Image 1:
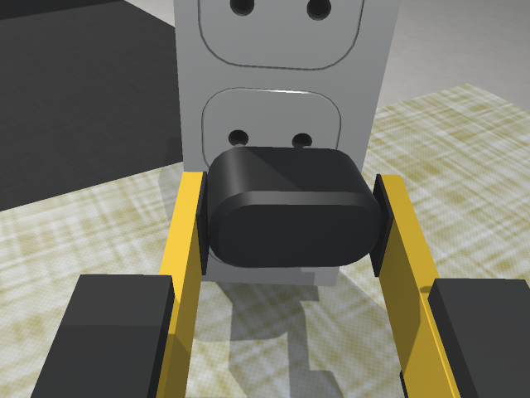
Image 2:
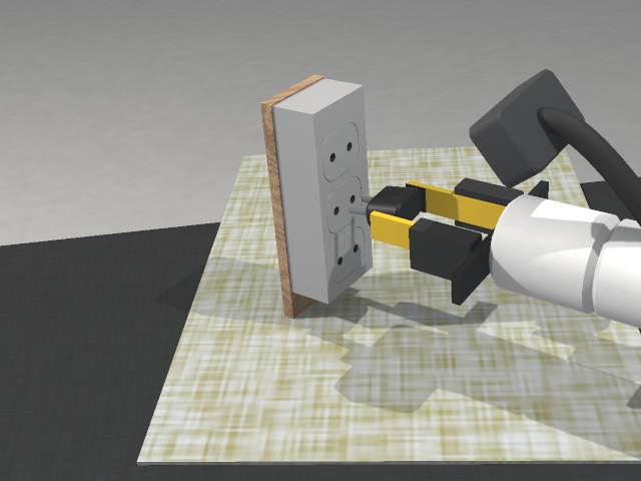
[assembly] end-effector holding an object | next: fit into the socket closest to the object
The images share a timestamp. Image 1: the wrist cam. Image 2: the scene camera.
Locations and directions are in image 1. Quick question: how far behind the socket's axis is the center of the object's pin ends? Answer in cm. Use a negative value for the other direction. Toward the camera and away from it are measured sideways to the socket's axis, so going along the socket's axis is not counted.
-0.2
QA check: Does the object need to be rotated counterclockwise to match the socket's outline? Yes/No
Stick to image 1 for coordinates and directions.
Yes
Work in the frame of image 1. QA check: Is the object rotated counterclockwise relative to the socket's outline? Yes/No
No
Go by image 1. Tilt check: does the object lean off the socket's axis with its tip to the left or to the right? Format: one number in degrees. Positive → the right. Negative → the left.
-7
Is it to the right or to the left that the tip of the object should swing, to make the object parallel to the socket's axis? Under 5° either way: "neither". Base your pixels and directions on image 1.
Right
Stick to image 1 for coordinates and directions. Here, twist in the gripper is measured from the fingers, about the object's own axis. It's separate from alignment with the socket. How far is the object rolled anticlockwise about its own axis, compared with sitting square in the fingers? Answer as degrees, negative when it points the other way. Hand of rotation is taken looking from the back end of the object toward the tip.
-4
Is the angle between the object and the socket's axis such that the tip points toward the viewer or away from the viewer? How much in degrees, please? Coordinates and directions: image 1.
5° away
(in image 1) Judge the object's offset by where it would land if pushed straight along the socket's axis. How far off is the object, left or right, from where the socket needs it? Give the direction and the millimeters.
1 mm right
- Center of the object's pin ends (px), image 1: [273, 151]
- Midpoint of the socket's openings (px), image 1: [270, 140]
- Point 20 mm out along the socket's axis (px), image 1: [271, 180]
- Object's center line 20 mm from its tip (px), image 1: [284, 188]
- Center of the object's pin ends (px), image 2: [356, 204]
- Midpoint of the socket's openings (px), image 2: [344, 205]
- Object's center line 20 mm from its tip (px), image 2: [383, 207]
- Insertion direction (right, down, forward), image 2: [-0.81, -0.24, 0.54]
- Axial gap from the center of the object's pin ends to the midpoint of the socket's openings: 0.9 cm
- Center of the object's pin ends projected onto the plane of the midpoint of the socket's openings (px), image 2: [345, 201]
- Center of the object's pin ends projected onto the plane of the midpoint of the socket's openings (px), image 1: [272, 133]
